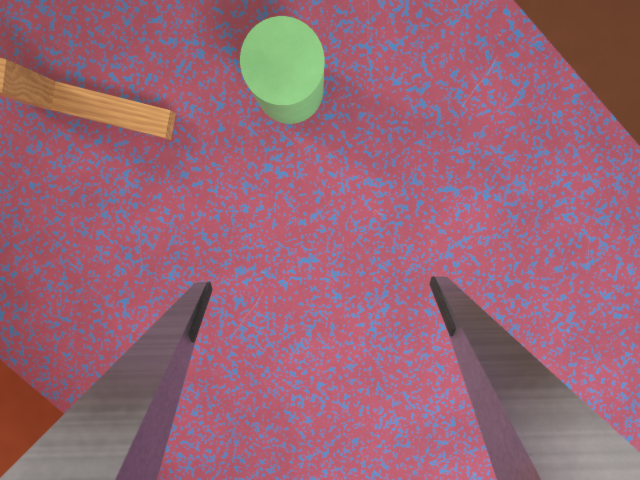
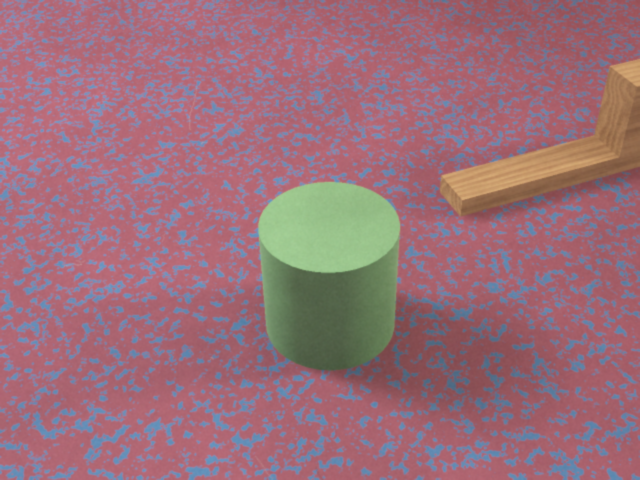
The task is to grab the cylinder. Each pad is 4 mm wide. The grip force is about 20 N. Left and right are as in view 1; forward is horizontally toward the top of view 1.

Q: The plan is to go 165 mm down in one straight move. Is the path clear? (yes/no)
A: yes
